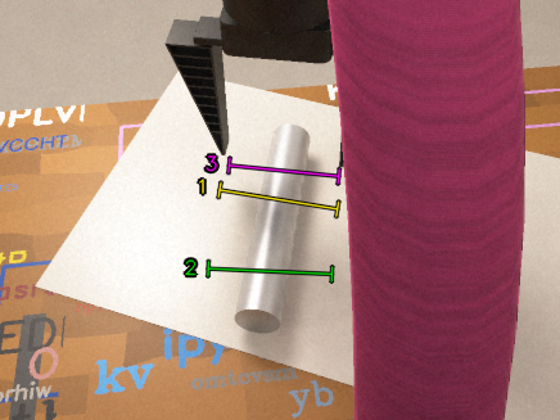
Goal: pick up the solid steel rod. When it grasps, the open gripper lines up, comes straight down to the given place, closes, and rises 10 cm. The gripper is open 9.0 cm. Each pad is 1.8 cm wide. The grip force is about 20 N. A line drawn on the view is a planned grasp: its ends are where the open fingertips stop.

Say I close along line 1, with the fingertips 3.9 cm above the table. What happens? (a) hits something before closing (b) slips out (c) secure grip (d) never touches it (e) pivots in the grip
d
